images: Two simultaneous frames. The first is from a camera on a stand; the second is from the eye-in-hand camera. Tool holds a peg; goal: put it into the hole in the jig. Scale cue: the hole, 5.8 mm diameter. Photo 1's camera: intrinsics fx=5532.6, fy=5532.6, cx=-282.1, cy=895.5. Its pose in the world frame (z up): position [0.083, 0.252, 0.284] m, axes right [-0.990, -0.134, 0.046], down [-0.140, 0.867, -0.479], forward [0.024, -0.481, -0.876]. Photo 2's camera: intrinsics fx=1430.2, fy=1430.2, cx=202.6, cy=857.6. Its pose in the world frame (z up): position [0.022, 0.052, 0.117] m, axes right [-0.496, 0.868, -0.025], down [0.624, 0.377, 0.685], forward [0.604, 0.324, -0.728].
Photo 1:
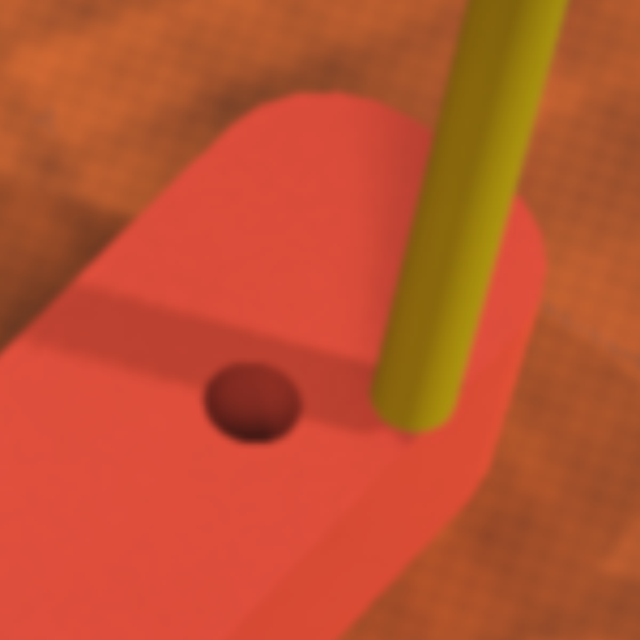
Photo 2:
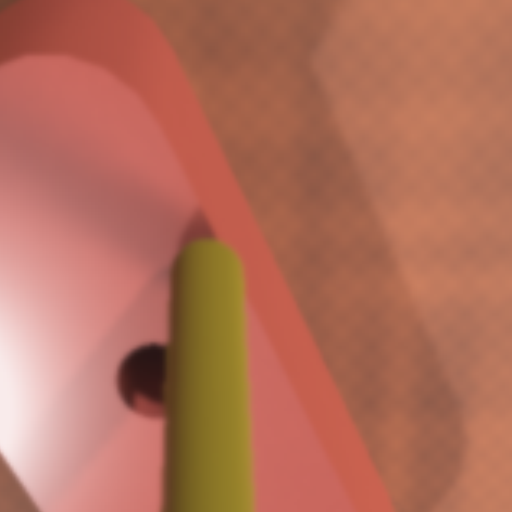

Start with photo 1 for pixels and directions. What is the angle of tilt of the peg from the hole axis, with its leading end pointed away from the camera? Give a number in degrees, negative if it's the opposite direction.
2
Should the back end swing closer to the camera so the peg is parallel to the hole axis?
No
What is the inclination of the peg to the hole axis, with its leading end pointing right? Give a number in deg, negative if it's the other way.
1
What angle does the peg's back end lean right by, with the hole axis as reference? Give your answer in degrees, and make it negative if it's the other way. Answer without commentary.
-1
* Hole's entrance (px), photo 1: (252, 402)
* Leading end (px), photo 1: (412, 395)
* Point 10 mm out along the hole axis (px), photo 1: (275, 303)
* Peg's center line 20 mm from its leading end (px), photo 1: (464, 200)
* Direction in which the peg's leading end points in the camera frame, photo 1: [-0.03, 0.45, 0.89]
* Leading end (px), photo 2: (206, 276)
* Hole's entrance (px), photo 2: (155, 381)
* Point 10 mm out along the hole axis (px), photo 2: (148, 447)
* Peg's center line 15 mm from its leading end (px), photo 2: (207, 381)
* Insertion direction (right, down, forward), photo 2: [0.03, -0.68, 0.73]
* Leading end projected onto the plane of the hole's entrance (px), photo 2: (207, 266)
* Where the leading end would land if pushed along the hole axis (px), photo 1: (408, 411)
